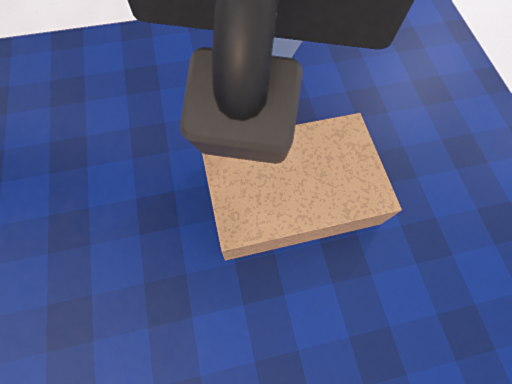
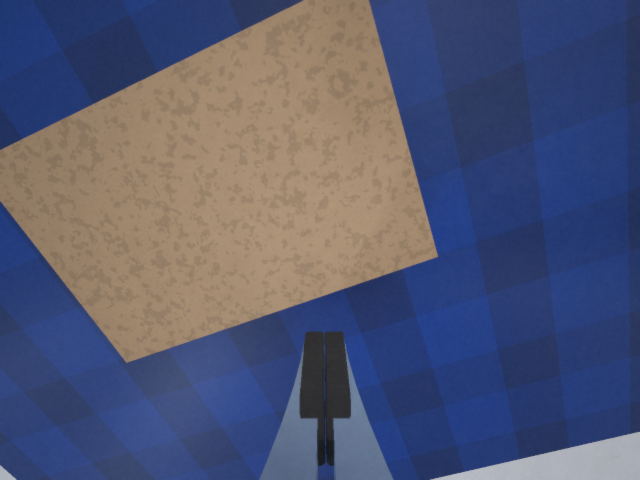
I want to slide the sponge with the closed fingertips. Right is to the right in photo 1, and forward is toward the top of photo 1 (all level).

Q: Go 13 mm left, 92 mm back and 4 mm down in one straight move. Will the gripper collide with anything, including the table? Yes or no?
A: Yes
